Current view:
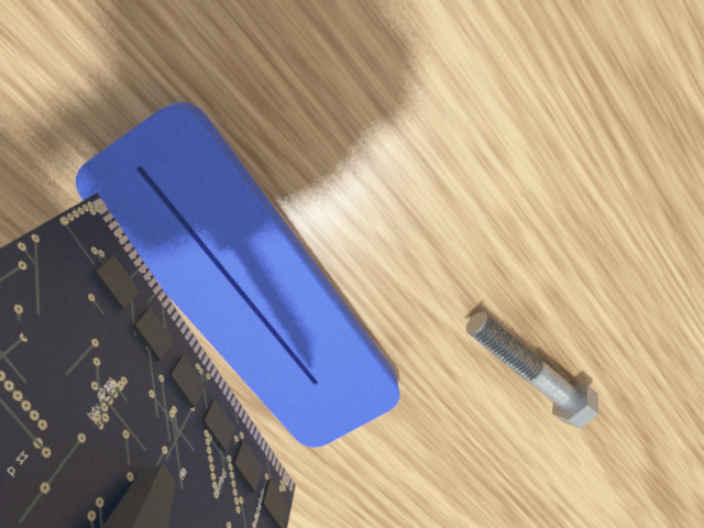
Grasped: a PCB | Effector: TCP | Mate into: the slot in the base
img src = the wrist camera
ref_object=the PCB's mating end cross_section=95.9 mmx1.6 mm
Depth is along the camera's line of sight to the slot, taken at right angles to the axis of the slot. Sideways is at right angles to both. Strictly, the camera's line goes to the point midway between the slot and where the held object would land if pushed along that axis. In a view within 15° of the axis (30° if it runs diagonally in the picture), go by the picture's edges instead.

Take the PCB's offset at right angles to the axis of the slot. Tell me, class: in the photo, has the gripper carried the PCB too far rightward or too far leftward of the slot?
It has carried it too far leftward.
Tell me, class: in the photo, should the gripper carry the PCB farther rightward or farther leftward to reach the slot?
It should carry it farther rightward.
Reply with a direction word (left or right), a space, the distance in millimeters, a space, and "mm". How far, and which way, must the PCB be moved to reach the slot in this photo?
right 1.6 mm
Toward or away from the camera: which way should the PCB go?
Away from the camera
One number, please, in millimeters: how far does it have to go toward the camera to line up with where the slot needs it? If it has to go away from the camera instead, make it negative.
-1.1 mm
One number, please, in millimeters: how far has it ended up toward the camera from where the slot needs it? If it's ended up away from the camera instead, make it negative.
+1.1 mm
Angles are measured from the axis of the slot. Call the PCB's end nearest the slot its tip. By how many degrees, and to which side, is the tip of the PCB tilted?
5° to the right
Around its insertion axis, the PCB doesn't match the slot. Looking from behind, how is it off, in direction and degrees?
Clockwise by 6°
